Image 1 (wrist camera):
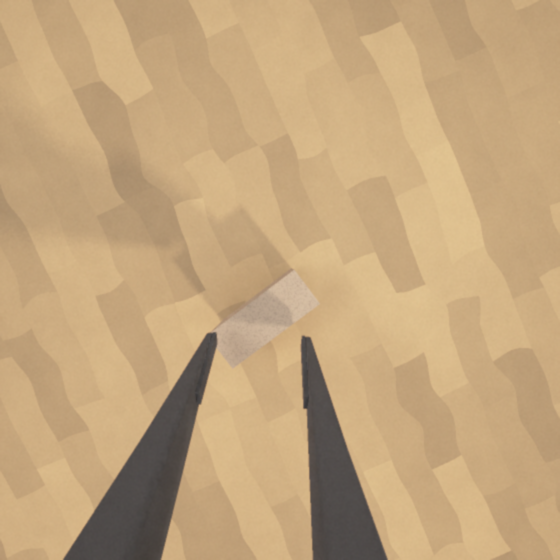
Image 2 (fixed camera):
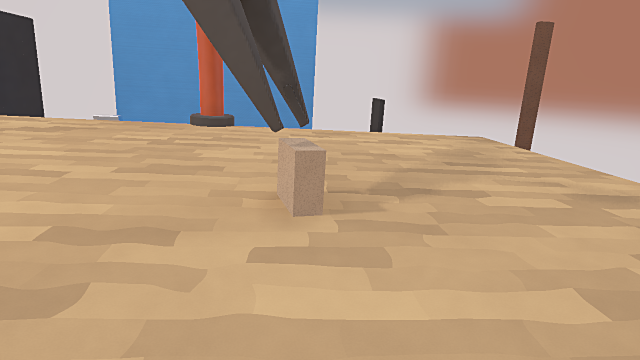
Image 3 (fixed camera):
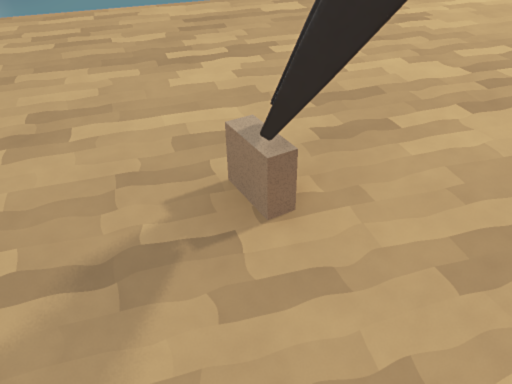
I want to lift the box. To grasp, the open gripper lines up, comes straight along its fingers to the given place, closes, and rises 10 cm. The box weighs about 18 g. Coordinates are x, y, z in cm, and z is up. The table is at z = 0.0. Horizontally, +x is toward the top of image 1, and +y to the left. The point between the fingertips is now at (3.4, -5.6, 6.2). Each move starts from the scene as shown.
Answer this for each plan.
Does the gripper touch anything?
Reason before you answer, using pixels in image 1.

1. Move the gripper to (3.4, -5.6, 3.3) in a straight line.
Path of the gripper's tip: (259, 338) to (262, 327)
Height above the table: 6.2 cm to 3.3 cm
After 1.0 cm, a finger hits the box at (220, 337).
Answer: Yes.

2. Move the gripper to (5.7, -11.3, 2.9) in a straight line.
Path of the gripper's tip: (259, 338) to (355, 290)
Height above the table: 6.2 cm to 2.9 cm
After 2.2 cm, a finger hits the box at (253, 324).
Answer: Yes.

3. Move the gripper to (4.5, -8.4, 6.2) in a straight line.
Path of the gripper's tip: (259, 338) to (313, 318)
Height above the table: 6.2 cm to 6.2 cm
Nothing is in the way.
Answer: No.
